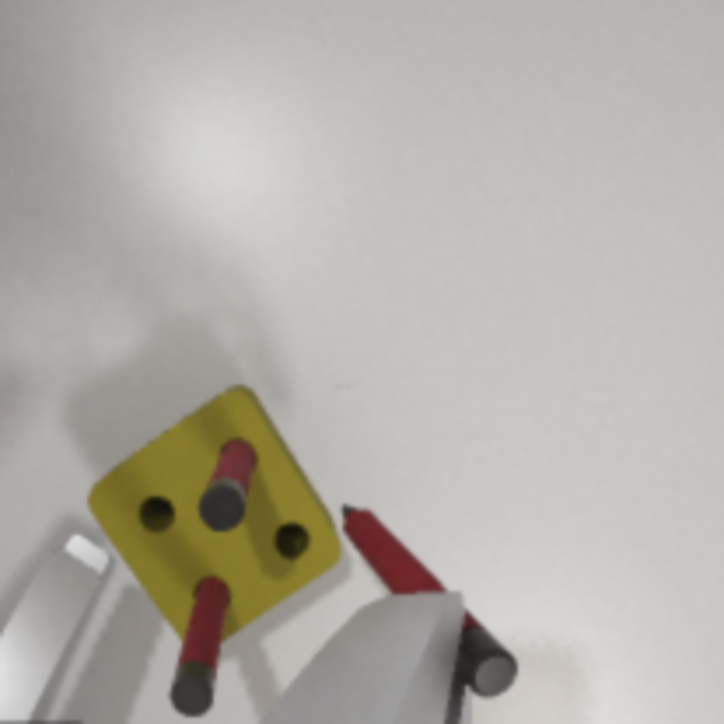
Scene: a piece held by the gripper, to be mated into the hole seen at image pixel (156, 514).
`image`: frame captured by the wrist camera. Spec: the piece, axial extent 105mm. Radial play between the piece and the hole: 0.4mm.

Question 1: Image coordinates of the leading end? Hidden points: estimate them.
(342, 504)
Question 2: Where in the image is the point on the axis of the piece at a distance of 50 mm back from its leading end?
(395, 565)
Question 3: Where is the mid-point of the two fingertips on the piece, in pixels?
(431, 632)
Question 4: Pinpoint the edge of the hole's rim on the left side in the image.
(139, 516)
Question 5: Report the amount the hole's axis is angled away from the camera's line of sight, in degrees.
13°
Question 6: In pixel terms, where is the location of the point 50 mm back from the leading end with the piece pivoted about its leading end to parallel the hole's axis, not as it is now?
(359, 547)
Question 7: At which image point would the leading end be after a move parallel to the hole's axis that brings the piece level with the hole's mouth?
(341, 503)
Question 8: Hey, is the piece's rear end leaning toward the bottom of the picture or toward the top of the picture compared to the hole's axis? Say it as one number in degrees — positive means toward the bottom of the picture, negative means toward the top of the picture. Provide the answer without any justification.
5
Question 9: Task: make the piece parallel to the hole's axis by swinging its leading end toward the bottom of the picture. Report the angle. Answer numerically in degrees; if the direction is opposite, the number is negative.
5
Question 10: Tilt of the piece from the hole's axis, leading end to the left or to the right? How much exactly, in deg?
left, 8°
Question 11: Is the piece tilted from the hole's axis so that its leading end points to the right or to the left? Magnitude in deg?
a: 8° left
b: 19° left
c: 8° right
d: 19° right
a
